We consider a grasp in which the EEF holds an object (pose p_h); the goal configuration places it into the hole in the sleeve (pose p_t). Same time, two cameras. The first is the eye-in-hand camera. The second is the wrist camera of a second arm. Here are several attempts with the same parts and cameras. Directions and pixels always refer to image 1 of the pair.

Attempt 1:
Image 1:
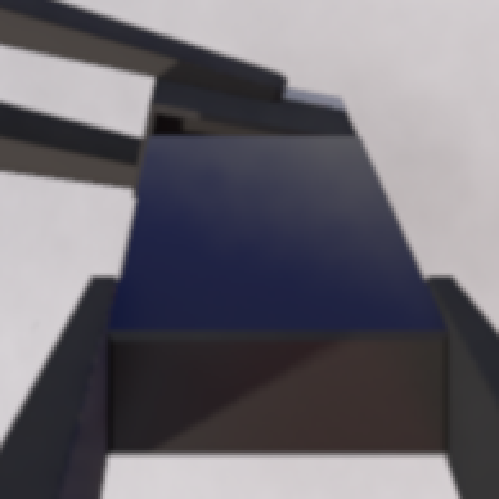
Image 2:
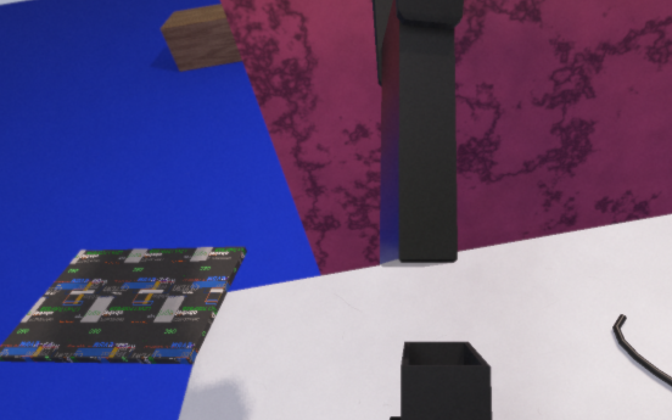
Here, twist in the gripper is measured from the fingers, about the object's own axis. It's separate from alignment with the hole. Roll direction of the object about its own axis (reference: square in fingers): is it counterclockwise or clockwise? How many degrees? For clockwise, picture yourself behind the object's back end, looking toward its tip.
0.0°
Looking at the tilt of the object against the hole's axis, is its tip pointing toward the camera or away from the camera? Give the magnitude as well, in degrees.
0.0°
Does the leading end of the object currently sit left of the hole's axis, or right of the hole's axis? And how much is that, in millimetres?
1.6 mm right
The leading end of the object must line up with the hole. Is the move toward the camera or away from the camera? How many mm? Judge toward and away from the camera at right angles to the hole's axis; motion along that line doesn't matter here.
7.2 mm away
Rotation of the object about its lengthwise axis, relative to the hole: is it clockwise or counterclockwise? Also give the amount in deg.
10.4° counterclockwise

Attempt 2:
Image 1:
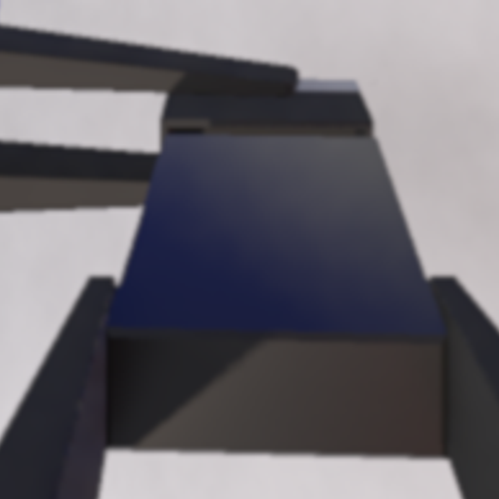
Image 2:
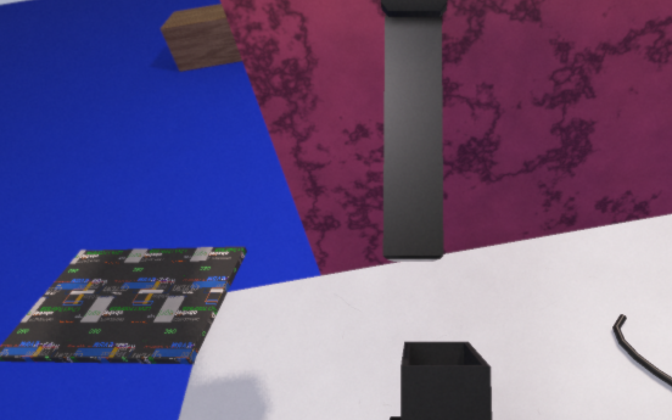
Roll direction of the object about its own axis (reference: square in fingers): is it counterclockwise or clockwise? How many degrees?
0.0°
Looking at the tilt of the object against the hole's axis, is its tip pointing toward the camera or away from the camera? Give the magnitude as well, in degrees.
0.1° away
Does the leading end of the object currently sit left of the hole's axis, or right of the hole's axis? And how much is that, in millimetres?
0.8 mm right
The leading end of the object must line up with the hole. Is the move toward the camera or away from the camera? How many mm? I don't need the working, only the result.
7.4 mm away
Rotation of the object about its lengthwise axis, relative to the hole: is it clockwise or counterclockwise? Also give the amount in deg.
0.0°

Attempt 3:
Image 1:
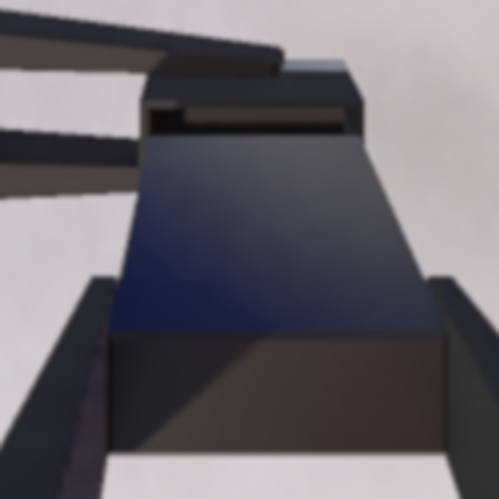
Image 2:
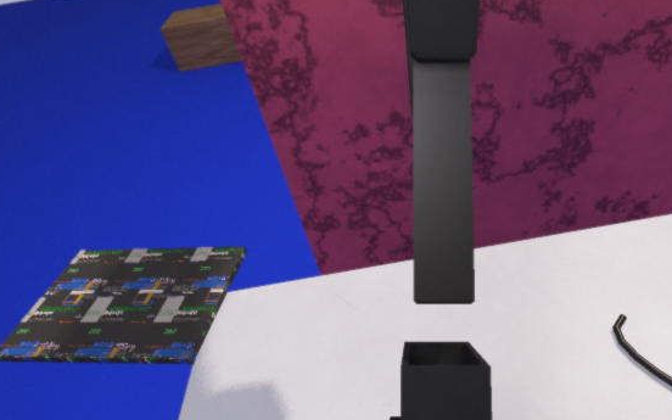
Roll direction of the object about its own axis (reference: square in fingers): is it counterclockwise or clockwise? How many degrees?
0.0°
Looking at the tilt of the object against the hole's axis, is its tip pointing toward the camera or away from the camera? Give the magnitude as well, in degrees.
0.0°
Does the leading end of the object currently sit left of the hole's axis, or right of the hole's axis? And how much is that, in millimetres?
0.0 mm
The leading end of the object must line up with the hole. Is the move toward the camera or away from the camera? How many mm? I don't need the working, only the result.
0.0 mm
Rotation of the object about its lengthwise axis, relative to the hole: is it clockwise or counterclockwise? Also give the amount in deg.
0.0°

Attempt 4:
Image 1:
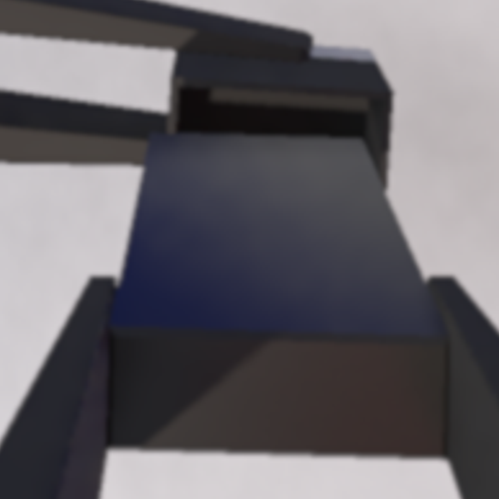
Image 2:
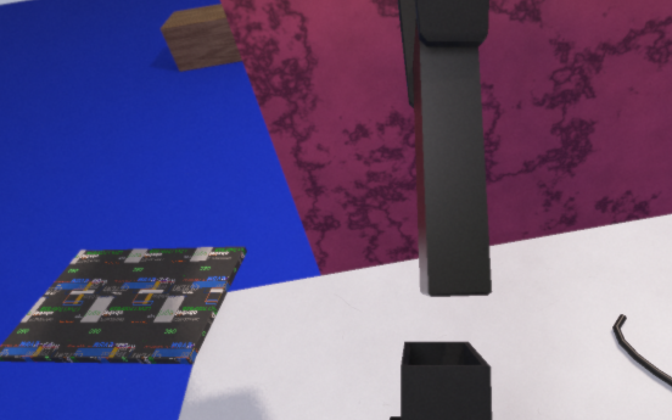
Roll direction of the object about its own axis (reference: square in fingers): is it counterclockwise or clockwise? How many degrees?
1.7° clockwise
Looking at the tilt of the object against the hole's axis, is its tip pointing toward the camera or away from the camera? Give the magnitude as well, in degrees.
1.6° away
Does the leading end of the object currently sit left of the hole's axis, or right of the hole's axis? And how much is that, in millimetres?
5.7 mm left
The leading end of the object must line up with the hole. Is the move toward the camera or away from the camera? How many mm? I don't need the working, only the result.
1.7 mm toward
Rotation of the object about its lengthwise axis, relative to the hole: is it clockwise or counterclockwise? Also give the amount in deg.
2.0° counterclockwise
